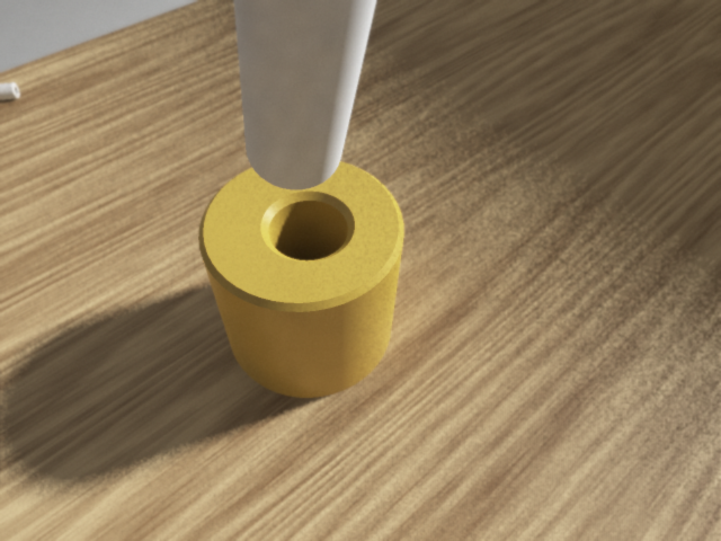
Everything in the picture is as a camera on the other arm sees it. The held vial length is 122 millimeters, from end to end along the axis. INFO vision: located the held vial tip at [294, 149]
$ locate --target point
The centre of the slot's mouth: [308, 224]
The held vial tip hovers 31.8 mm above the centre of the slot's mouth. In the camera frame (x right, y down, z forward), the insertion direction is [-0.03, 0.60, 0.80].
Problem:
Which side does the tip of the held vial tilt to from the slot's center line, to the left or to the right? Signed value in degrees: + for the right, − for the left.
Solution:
-5

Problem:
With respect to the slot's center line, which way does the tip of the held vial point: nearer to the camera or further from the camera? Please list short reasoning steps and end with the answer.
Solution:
If it were straight, the held vial would be seen about 49° from end-on
It's seen about 31° from end-on
Its rear end leans 49 - 31 = 18° nearer to the camera, so its tip points further from the camera
Answer: Further

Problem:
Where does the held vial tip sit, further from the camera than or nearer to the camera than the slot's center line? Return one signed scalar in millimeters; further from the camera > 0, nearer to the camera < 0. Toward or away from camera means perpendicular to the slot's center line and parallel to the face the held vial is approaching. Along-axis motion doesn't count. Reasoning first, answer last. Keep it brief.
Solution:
Tip at [294, 149], slot at [308, 224]
Gap along the axis ≈ 31.8 mm
Pushed straight in, it lands at [301, 235]
Its miss has a component of 10.1 px nearer to the camera
Scale that way ≈ 2.63 px/mm
Offset = 10.1 / 2.63 = 3.8 mm
Answer: -3.8
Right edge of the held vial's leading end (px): [336, 148]
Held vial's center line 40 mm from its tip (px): [302, 27]
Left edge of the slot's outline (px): [267, 227]
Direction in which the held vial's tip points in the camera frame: [-0.15, 0.32, 0.93]
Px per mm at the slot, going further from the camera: 2.6
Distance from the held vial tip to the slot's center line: 4.3 mm
